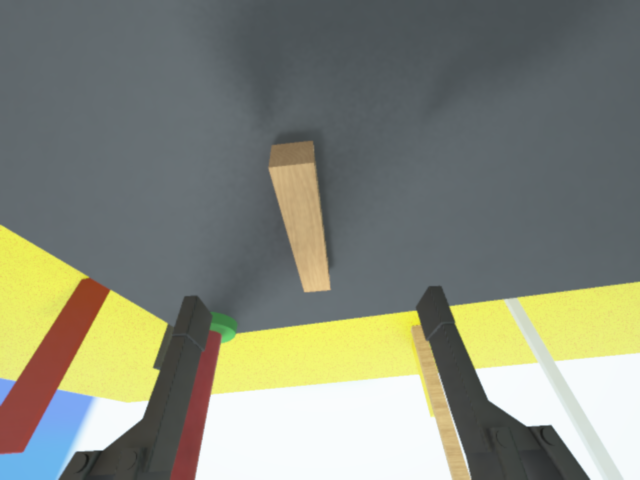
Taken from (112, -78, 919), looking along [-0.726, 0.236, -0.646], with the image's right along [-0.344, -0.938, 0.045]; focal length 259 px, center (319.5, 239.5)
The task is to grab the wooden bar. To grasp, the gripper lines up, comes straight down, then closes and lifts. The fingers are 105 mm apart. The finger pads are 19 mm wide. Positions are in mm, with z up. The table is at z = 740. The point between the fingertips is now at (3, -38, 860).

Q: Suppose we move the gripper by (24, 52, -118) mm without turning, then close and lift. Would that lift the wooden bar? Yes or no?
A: No

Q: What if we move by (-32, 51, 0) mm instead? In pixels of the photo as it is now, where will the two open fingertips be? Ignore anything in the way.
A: (171, 343) and (340, 335)
